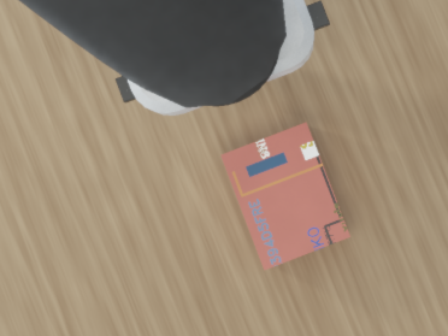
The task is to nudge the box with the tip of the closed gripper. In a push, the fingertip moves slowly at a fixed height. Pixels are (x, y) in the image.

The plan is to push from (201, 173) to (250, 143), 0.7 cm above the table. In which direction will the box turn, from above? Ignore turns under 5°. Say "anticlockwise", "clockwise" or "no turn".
clockwise
